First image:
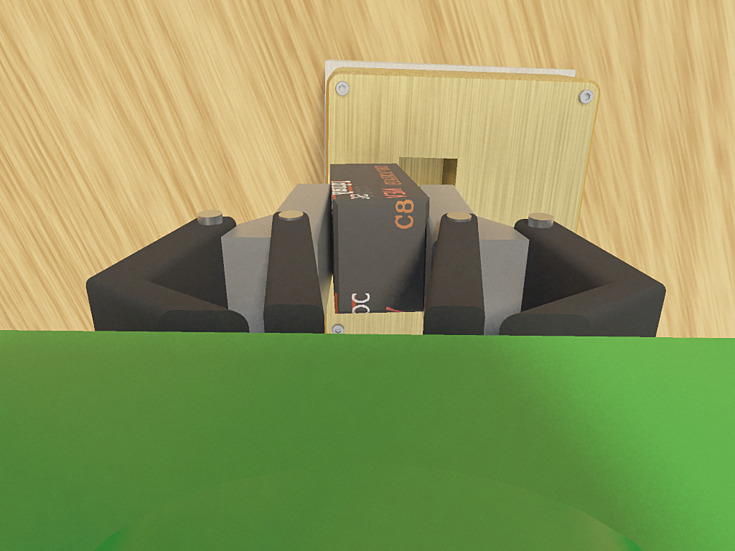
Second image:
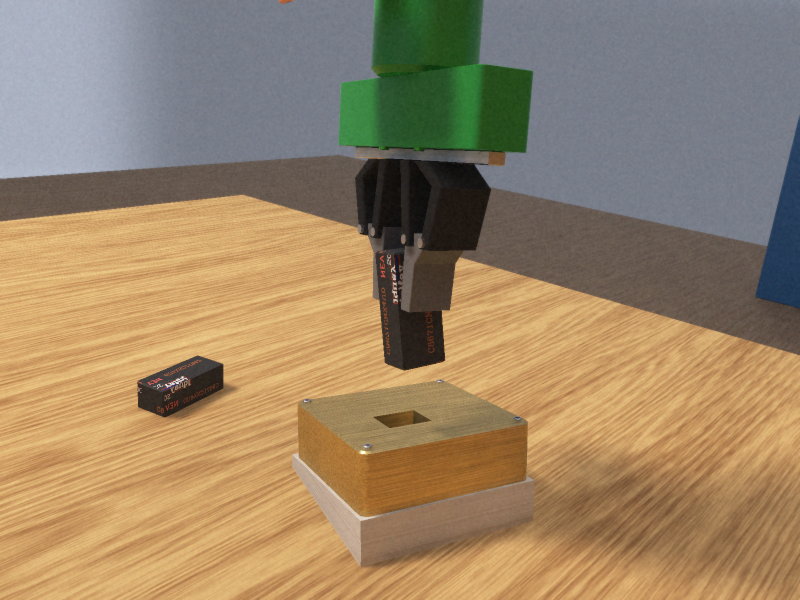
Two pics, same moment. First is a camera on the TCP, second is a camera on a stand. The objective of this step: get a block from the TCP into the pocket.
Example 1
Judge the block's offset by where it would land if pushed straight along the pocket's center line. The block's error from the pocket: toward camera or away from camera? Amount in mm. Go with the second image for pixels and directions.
Toward camera, 22.7 mm.
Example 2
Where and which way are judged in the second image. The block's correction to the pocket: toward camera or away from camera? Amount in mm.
Away from camera, 22.7 mm.
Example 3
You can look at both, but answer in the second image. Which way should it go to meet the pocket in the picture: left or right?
Left
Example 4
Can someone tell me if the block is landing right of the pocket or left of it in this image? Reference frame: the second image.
It's landing right of it.
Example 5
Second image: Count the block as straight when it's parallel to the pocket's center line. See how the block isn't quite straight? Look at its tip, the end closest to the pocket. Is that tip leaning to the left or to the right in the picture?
Right
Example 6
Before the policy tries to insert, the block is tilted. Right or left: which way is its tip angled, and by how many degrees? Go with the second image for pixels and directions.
Right, 5 degrees
